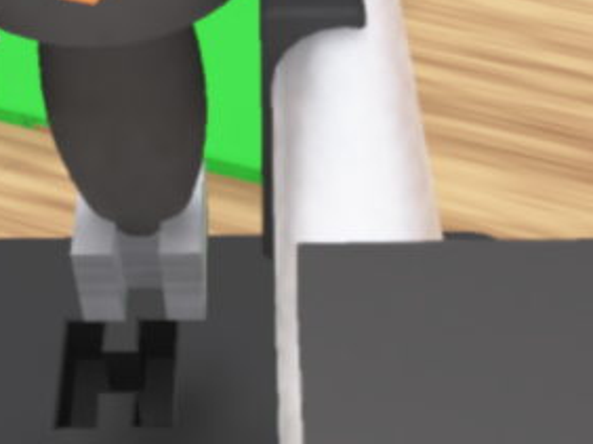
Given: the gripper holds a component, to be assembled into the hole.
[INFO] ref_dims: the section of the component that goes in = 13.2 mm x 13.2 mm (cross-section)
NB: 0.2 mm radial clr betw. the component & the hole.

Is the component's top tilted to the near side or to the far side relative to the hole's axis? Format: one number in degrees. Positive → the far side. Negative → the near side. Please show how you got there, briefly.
If it were straight, the component would be seen about 32° from end-on
It's seen about 33° from end-on
Its top leans 33 - 32 = 1° to the far side, so its tip points to the near side
Answer: +1
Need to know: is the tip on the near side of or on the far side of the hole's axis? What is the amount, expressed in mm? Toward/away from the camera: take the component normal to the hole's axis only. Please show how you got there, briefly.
Tip at (148, 270), hole at (118, 369)
Gap along the axis ≈ 16.7 mm
Pushed straight in, it lands at (158, 345)
Its miss has a component of 15.9 px to the far side
Scale that way ≈ 7.62 px/mm
Offset = 15.9 / 7.62 = 2.1 mm
Answer: far side, 2.1 mm
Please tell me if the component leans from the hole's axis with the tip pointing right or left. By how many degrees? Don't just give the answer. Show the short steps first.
Tip at (148, 270)
30 mm back along its center line: (125, 95)
If it were straight, that would be at (126, 99)
The difference has a component of 0.5 px left
At about 10.48 px/mm, that's 0.5 / 10.48 = 0.0 mm
Its top leans asin(0.0 / 30) = 0° that way
Answer: 0 degrees
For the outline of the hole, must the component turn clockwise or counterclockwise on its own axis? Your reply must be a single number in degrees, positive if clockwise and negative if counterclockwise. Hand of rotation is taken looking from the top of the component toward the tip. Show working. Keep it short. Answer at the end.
Across its tip, its midline runs from (93, 271) to (204, 269)
Matched to the hole, that would run from (93, 271) to (204, 269)
So it's rolled about 0°
Answer: 0
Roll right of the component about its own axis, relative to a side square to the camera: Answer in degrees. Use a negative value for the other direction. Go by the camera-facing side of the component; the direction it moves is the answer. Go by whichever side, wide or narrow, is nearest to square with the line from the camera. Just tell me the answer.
-10
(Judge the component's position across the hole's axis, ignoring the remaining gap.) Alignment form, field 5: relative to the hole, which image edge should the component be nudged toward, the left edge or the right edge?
Left edge
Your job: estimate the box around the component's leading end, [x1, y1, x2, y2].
[88, 223, 205, 320]
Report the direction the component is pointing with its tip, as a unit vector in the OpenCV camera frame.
[0.02, 0.74, 0.67]
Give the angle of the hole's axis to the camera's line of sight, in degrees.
28 degrees
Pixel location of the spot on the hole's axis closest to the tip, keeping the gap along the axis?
(104, 295)
